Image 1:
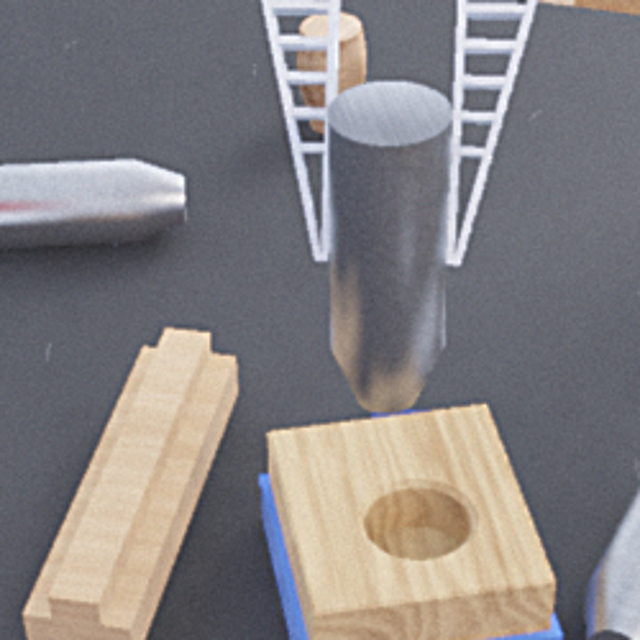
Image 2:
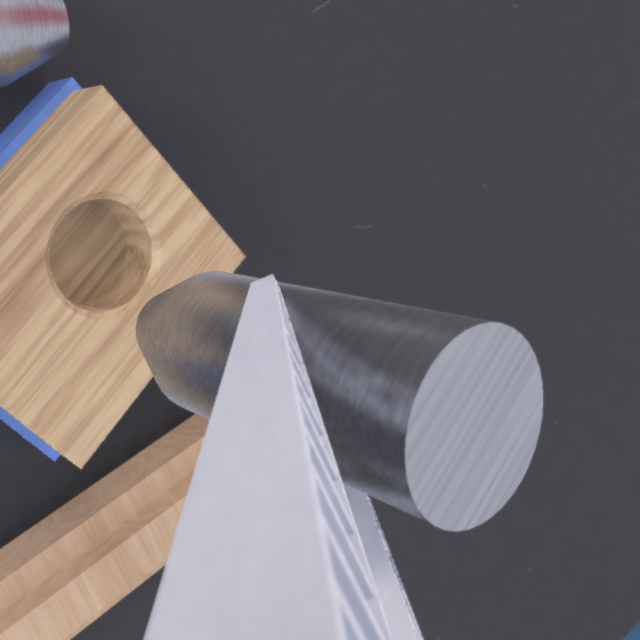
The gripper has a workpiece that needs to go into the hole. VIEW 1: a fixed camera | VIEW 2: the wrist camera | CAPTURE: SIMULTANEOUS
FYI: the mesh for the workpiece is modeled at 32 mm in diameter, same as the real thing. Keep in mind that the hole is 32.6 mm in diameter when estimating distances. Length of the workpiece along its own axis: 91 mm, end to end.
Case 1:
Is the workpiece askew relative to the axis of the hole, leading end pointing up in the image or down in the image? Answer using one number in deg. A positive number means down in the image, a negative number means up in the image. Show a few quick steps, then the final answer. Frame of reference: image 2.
Leading end at (166, 327)
50 mm back along its center line: (300, 370)
If it were straight, that would be at (300, 370)
The difference has a component of 0.0 px up in the image
At about 5.2 px/mm, that's 0.0 / 5.2 = 0.0 mm
Its rear end leans asin(0.0 / 50) = 0° that way
Answer: 0
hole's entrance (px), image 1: (417, 518)
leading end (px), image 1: (386, 395)
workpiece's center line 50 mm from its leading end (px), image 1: (388, 248)
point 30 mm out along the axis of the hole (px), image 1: (420, 441)
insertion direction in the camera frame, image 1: [0.03, 0.71, 0.70]
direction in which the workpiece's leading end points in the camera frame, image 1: [0.03, 0.71, 0.70]
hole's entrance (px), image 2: (106, 256)
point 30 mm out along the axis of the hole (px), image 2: (159, 267)
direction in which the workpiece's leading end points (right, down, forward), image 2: [-0.55, -0.14, 0.82]
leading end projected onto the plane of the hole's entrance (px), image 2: (96, 304)
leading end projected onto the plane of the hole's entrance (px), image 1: (385, 495)
